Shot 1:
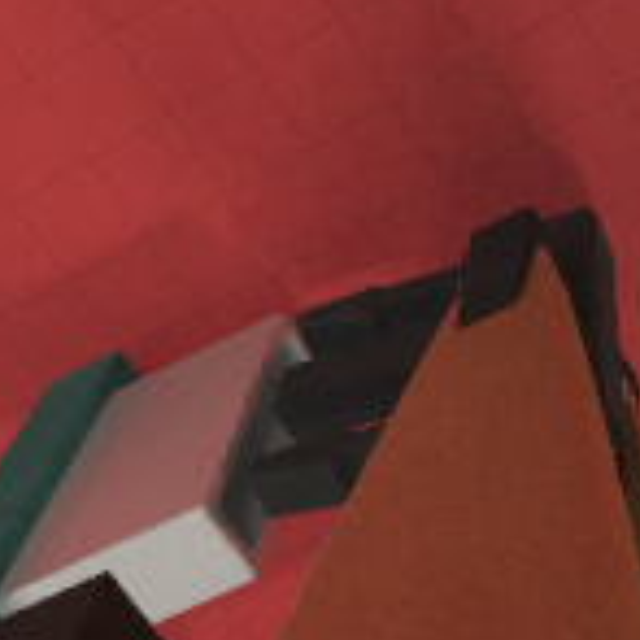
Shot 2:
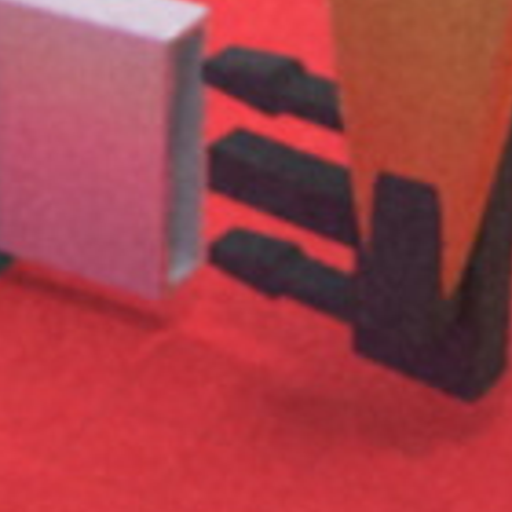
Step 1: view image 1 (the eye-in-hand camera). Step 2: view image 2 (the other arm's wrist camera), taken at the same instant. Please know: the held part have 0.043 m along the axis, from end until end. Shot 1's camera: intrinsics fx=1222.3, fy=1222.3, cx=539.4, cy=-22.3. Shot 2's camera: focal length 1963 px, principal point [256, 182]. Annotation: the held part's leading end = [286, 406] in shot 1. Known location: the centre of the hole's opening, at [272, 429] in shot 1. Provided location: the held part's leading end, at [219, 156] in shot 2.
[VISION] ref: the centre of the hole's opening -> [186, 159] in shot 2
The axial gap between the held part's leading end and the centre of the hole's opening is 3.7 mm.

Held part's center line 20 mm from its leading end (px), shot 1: [433, 364]
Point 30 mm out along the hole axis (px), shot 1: [475, 334]
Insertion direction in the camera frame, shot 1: [-0.87, 0.45, 0.17]
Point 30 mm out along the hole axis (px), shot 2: [393, 219]
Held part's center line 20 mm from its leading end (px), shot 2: [343, 205]
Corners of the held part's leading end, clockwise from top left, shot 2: [200, 61], [233, 41], [237, 244], [206, 266]
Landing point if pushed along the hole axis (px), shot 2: [195, 149]
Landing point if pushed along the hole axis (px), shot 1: [262, 418]
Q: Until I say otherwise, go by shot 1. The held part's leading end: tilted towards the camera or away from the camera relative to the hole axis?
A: Towards
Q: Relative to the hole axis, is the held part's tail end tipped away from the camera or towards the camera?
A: Away
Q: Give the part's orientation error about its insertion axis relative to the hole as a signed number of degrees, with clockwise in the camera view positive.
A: -3°
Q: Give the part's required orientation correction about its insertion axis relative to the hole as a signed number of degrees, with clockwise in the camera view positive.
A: 3°
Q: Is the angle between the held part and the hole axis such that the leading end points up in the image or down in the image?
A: Up
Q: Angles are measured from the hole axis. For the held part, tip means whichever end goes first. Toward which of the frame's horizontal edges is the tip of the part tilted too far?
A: Toward the top edge
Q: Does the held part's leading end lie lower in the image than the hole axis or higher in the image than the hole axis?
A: Higher
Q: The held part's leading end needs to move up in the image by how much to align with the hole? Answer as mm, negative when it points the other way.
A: -1.8
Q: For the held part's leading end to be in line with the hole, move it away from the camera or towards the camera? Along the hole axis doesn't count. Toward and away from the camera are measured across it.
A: Away
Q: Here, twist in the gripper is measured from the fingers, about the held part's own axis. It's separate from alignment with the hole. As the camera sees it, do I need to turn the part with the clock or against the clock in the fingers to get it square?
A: with
